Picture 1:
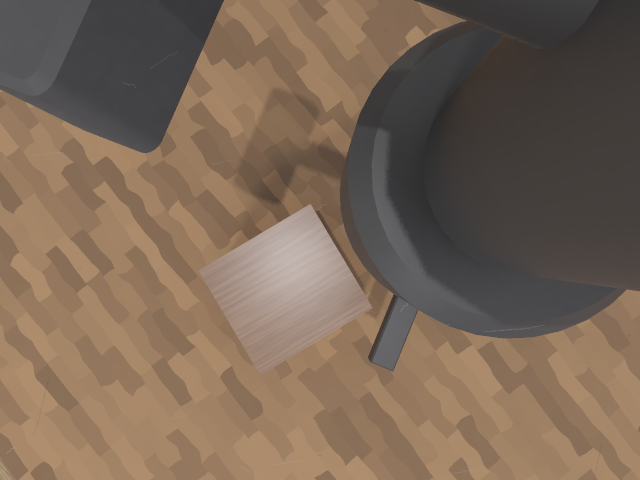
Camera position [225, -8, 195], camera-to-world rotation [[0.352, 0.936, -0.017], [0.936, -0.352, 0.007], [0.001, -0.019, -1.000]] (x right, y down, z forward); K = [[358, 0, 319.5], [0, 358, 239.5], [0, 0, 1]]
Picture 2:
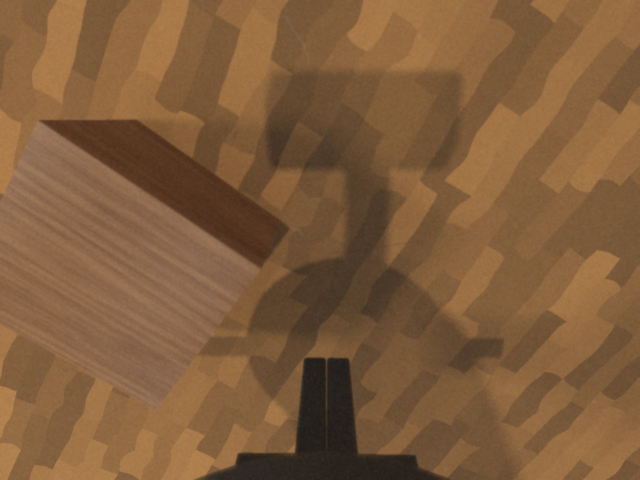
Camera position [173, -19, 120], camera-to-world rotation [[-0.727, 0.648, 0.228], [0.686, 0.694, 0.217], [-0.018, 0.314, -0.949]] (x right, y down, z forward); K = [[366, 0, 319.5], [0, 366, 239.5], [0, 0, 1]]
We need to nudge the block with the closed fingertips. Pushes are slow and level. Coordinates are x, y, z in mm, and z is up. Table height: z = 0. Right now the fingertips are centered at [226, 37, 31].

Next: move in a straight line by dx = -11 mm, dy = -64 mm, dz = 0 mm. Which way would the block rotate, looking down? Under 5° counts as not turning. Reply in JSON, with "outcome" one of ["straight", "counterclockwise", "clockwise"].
{"outcome": "counterclockwise"}
